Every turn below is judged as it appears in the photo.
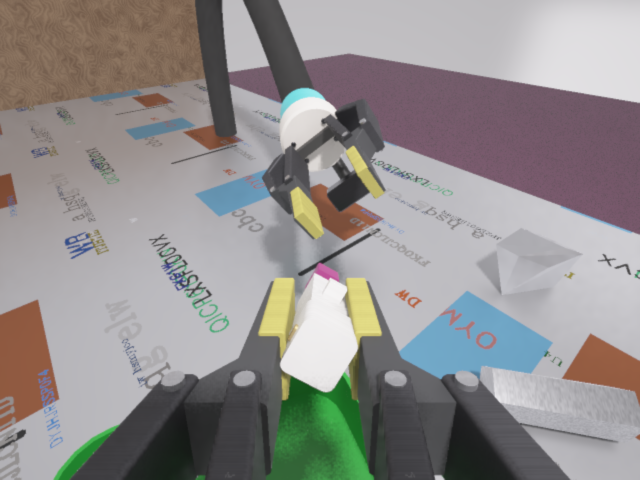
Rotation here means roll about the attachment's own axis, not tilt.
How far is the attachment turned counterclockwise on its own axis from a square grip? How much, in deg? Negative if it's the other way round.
-29.0

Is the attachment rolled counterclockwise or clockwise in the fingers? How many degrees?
clockwise, 29.0°
